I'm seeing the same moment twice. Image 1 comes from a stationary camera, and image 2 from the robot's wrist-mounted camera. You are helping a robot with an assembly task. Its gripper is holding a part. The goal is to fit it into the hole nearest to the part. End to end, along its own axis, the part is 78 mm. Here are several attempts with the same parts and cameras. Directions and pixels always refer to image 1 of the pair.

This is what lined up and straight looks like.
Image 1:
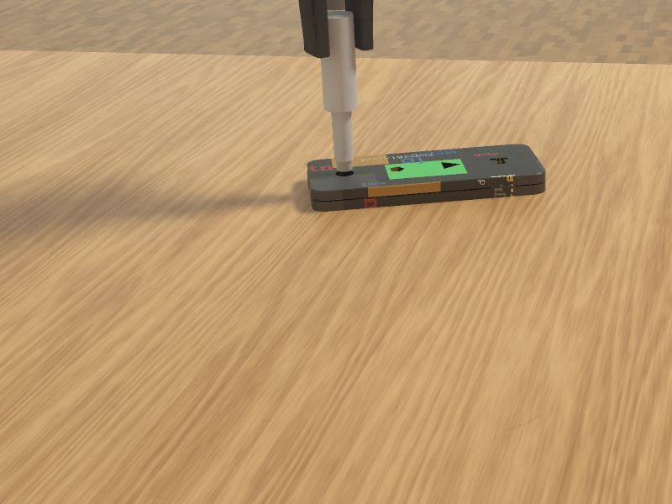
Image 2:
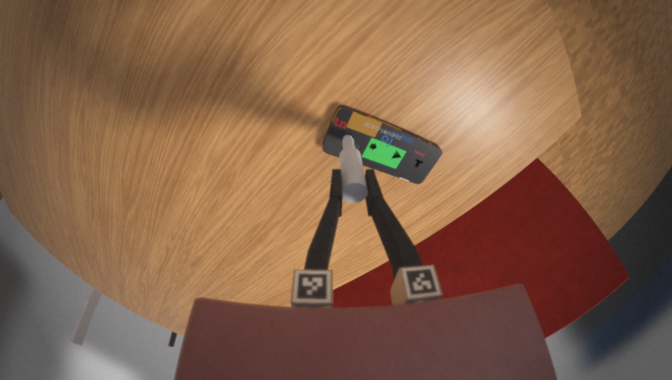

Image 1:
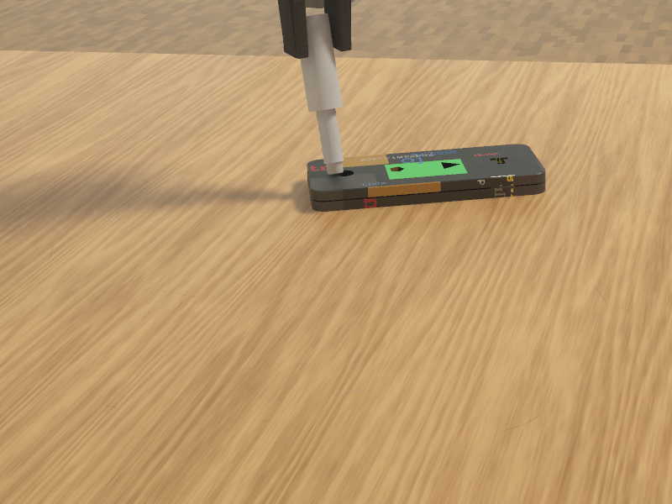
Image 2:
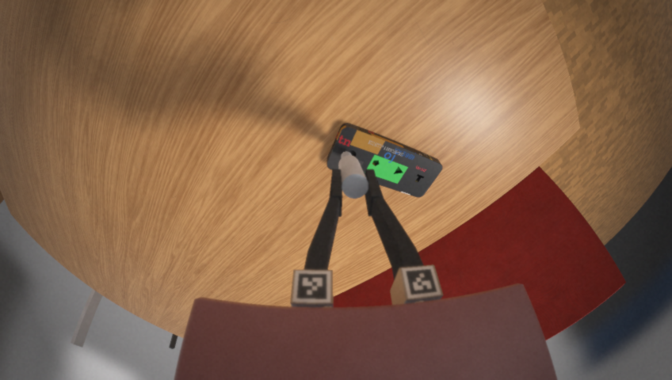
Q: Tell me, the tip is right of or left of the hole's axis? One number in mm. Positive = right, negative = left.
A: -4.6
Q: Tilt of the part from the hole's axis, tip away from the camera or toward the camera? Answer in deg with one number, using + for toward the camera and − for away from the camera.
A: 15
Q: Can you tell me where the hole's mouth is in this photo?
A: (344, 173)
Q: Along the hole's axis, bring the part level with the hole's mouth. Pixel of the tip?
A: (335, 175)
